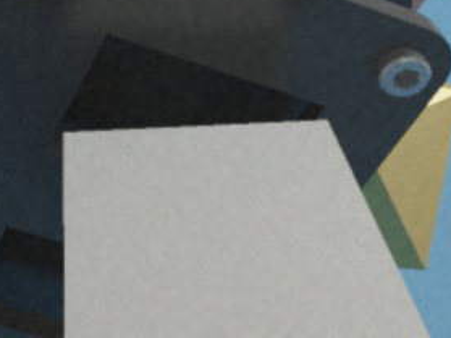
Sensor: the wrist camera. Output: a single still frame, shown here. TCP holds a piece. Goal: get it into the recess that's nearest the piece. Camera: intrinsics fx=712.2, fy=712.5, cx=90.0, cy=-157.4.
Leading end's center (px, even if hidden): x=192, y=187
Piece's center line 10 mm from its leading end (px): x=211, y=281
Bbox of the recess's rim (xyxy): [45, 33, 326, 213]
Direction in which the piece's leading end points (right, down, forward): [-0.04, -0.37, 0.93]
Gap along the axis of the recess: 8 mm
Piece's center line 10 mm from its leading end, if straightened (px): x=207, y=284
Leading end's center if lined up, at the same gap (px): x=192, y=187
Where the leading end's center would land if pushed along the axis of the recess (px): x=183, y=129
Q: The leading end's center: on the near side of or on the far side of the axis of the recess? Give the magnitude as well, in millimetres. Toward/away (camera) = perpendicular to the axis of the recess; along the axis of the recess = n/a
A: 0 mm
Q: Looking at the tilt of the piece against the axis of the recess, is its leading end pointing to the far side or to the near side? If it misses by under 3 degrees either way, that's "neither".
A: neither
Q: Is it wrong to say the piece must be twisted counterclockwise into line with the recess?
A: Yes
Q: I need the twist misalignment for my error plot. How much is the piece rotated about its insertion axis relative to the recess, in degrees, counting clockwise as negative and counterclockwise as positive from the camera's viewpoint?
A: 24°
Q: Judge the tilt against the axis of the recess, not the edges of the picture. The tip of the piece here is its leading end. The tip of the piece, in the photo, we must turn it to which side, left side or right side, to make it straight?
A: right
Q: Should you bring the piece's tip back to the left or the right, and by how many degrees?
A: The right, 2°
